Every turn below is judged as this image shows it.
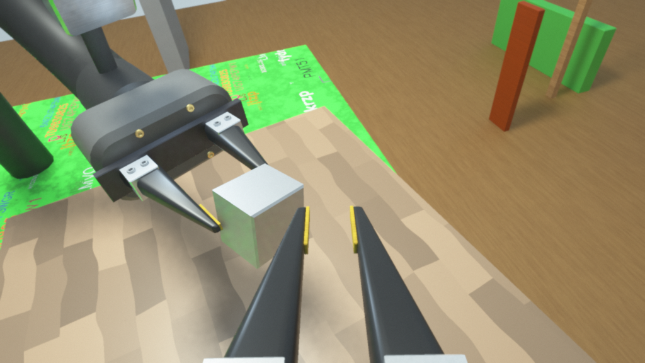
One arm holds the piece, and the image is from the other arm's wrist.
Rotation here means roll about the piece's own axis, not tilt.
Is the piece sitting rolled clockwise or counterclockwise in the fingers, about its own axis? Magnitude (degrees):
clockwise, 12.1°

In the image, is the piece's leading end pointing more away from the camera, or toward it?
toward
